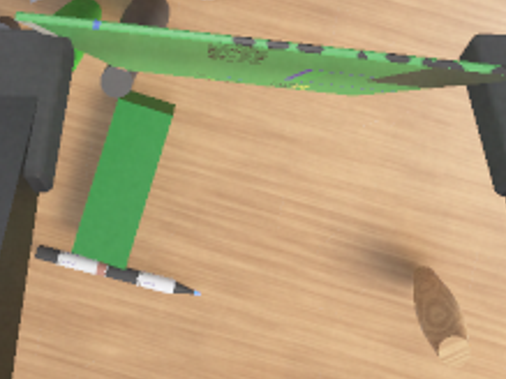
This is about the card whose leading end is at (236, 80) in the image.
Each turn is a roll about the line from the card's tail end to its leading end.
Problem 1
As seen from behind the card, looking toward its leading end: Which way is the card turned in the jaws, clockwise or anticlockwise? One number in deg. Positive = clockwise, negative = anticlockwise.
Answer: +6
